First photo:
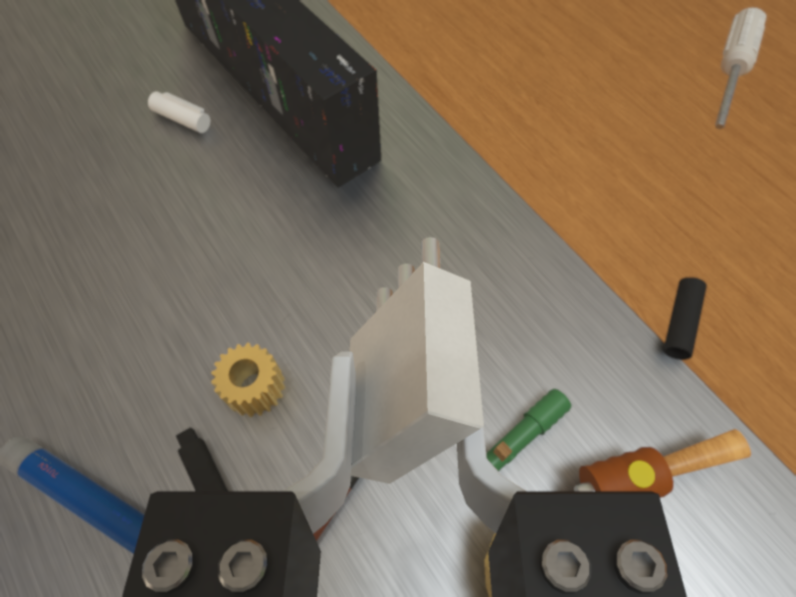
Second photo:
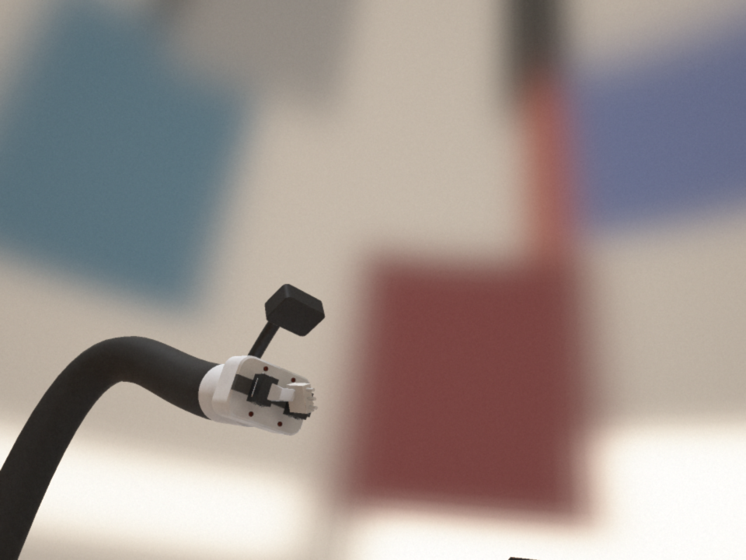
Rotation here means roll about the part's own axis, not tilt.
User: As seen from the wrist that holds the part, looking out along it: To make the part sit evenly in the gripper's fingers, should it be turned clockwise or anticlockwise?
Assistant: Anticlockwise
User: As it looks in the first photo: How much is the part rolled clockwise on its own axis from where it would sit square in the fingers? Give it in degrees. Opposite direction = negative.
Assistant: +31
